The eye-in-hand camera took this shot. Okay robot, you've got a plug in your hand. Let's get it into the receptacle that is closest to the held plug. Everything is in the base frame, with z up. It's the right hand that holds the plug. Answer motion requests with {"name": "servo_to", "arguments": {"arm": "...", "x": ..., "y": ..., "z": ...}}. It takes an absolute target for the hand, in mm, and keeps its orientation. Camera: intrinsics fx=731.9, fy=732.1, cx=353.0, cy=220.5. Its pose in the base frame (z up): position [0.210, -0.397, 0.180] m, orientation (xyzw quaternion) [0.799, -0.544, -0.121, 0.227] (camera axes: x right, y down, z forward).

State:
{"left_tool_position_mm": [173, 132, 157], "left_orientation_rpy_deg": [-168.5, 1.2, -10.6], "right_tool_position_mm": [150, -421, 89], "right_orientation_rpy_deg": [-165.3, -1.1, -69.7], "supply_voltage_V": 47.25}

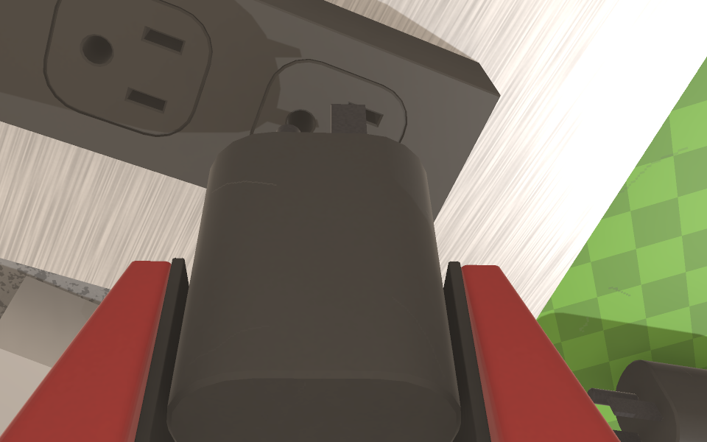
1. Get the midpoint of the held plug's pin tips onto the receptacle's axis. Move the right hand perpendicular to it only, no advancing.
{"name": "servo_to", "arguments": {"arm": "right", "x": 147, "y": -424, "z": 89}}
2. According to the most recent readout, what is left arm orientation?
[-168.5, 1.2, -10.6]
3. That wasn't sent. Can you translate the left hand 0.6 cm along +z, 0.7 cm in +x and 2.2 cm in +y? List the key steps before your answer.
Now at [173, 132, 157]
Move by [7, 22, 6]
x: 173 + 7 = 180
y: 132 + 22 = 154
z: 157 + 6 = 163
Answer: {"name": "servo_to", "arguments": {"arm": "left", "x": 180, "y": 154, "z": 163}}
